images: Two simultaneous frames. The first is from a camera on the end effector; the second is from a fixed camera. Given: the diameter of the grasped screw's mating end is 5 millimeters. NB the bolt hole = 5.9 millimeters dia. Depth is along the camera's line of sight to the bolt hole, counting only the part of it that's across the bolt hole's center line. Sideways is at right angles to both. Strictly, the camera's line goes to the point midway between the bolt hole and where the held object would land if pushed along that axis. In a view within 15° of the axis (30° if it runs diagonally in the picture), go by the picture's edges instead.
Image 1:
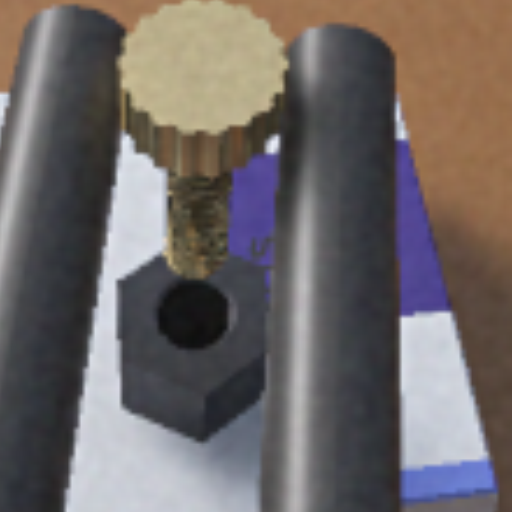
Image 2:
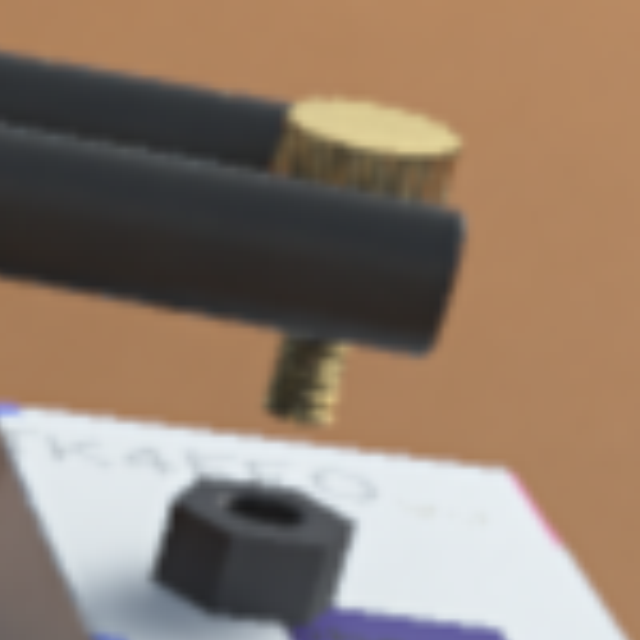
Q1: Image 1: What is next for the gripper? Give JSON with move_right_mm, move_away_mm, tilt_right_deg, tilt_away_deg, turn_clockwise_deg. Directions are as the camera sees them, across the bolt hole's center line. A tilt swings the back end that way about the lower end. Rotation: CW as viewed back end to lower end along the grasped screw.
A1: {"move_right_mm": 0.0, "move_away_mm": -0.2, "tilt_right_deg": 0, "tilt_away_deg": 0, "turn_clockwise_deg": 0}
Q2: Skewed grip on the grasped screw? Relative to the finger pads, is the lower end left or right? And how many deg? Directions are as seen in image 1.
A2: 0.0°
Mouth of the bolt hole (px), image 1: [194, 312]
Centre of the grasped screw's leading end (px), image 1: [196, 251]
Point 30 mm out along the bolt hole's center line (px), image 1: [204, 56]
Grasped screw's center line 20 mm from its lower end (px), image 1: [202, 78]
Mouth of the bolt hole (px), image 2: [264, 509]
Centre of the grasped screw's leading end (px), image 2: [294, 413]
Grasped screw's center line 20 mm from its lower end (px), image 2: [368, 148]
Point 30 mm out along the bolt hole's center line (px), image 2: [375, 114]
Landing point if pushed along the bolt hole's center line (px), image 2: [267, 510]
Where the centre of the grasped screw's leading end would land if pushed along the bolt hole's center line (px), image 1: [194, 309]
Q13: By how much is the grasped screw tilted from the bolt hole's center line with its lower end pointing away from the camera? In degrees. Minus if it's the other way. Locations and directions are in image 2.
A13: 0.0
